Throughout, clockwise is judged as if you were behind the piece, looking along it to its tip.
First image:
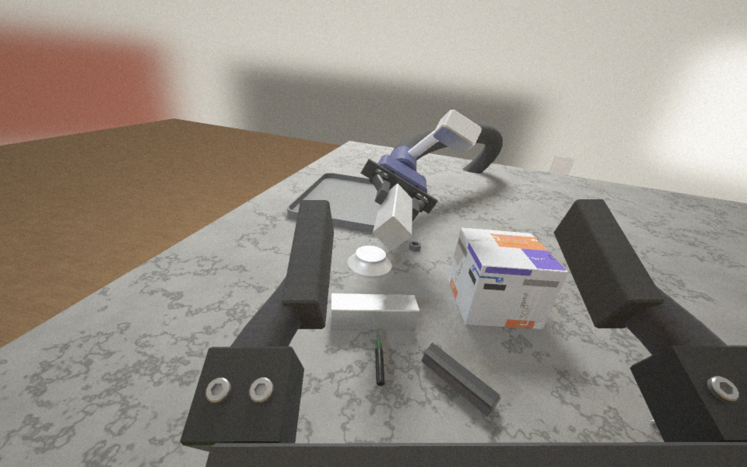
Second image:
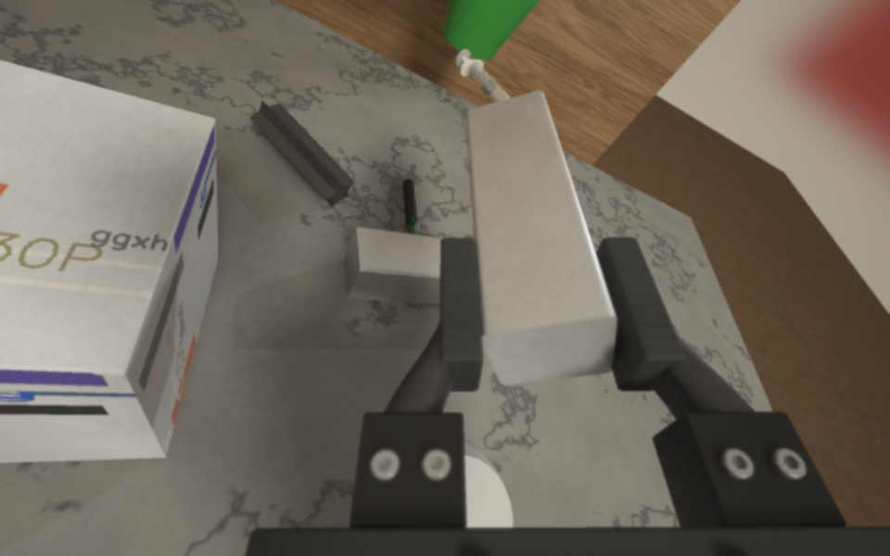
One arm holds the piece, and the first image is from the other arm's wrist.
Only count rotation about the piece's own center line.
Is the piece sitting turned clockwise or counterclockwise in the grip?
Counterclockwise
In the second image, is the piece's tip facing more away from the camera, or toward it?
Away
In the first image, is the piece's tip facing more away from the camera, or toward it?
Toward
